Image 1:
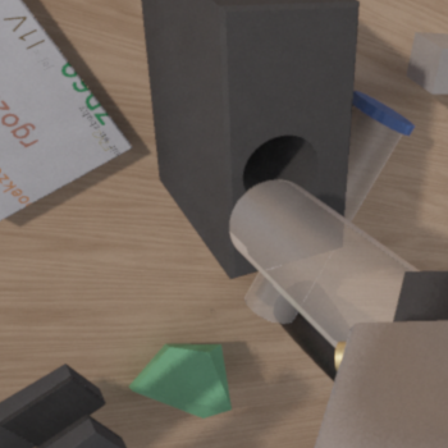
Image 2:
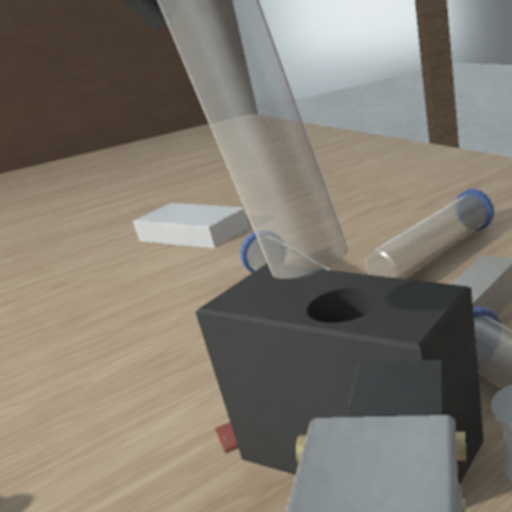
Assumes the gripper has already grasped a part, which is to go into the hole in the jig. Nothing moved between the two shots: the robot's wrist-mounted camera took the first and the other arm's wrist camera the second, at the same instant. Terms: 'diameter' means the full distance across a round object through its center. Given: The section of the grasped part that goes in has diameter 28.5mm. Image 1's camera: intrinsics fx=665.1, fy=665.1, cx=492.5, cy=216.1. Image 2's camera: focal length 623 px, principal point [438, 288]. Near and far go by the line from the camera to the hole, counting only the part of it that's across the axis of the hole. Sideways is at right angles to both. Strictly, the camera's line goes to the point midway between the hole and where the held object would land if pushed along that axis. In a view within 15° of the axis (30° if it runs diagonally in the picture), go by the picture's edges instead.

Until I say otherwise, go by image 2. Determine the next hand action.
Tilt the part's back end 9.0° right and 6.0° toward the camera, pivoting on its leading end. Shift the part 8.3 mm right and 13.0 mm away from the camera. Then slide it straight in.
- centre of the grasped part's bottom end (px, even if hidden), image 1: [272, 220]
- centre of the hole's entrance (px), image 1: [281, 171]
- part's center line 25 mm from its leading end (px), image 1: [306, 248]
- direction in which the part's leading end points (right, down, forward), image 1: [-0.64, -0.34, 0.69]
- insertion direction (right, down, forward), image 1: [-0.63, -0.50, 0.59]
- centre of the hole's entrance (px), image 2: [342, 304]
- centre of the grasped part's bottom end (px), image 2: [311, 262]
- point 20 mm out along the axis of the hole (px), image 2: [333, 259]
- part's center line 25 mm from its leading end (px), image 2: [286, 198]
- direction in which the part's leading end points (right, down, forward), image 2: [0.27, 0.88, 0.38]
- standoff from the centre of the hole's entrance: 25.8 mm
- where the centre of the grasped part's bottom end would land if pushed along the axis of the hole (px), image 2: [324, 324]
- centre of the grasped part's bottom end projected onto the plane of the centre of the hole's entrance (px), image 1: [240, 183]
